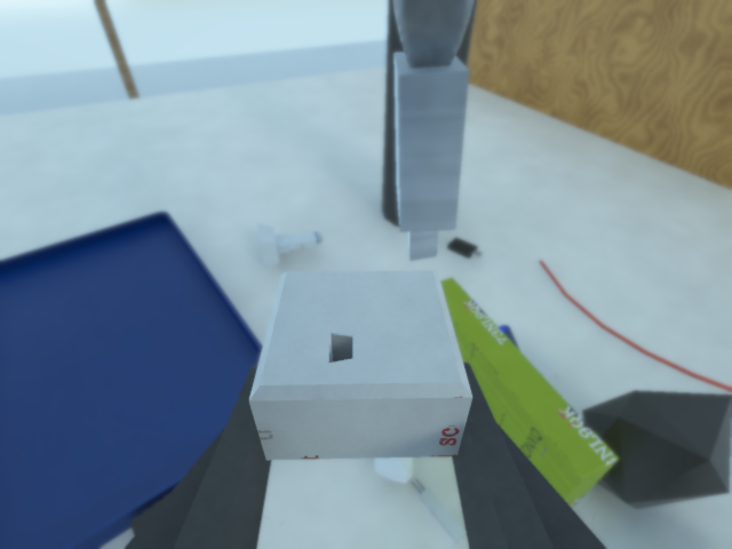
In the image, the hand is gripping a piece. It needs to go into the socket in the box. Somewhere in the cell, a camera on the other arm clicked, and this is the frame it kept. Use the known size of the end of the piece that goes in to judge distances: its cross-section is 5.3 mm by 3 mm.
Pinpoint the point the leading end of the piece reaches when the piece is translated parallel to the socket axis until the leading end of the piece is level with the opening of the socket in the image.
[411, 352]
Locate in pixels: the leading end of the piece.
[421, 248]
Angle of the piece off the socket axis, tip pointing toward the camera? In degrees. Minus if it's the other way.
-0.2
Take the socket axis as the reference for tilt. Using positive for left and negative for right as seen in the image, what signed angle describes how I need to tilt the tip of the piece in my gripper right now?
3.6°
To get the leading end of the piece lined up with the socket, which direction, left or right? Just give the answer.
left
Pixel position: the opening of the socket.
[341, 346]
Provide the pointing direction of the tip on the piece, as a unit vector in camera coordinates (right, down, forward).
[0.06, 0.80, 0.60]
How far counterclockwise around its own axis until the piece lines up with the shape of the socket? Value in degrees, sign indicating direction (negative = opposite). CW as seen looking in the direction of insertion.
2.9
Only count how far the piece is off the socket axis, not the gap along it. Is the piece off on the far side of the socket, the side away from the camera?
No
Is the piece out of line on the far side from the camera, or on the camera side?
On the camera side, 0.6 mm.
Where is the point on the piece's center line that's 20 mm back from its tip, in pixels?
[427, 45]
